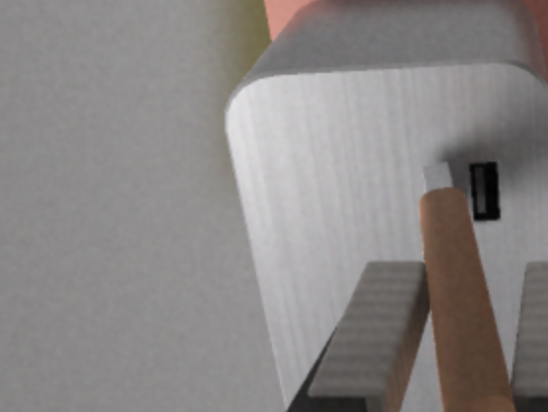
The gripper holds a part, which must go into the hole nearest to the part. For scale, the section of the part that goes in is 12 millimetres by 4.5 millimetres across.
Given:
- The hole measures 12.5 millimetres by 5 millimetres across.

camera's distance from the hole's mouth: 12.8 cm
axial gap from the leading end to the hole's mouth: 1.8 mm
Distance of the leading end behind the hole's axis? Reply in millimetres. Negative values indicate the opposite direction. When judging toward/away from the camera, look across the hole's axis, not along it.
-1.0
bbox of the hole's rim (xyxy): [469, 161, 500, 222]
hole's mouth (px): [485, 192]
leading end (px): [438, 192]
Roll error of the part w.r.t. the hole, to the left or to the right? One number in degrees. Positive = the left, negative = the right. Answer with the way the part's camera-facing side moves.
0.0
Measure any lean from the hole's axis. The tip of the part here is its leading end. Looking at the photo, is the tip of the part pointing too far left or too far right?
It's pointing too far left.
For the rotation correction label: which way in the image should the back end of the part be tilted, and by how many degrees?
Left, 8.7°
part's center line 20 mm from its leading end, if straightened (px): [430, 268]
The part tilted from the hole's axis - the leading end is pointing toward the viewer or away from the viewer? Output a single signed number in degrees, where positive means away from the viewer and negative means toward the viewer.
1.0
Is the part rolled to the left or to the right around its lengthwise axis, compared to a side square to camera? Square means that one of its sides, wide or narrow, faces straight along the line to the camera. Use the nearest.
right
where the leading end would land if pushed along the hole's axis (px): [438, 186]
